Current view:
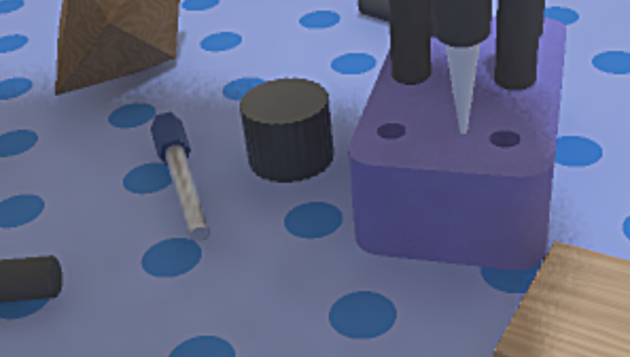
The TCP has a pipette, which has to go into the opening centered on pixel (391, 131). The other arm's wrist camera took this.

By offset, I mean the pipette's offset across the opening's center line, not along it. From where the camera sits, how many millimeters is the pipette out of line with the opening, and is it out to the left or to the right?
22.1 mm, to the right
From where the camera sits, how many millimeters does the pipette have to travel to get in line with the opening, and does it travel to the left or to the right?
22.1 mm, to the left
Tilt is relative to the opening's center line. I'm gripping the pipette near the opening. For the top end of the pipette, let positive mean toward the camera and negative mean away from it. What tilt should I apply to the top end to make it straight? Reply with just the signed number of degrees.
-8
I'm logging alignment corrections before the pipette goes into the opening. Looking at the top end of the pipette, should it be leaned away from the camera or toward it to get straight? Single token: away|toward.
away
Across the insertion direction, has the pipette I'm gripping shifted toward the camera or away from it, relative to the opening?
It has shifted toward the camera.
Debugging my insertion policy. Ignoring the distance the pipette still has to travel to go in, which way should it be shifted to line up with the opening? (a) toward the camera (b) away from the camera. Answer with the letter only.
b
